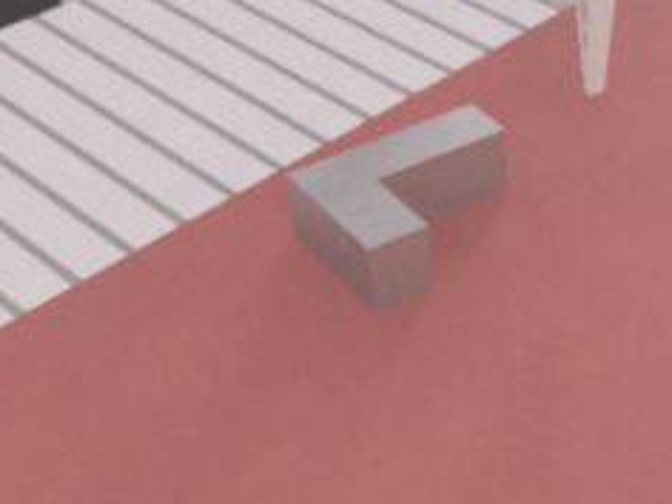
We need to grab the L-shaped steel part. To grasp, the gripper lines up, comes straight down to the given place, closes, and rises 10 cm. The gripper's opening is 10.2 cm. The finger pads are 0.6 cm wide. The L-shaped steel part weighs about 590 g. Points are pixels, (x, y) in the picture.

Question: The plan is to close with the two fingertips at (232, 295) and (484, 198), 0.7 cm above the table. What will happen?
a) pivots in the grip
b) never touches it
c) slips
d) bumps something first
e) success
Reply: e
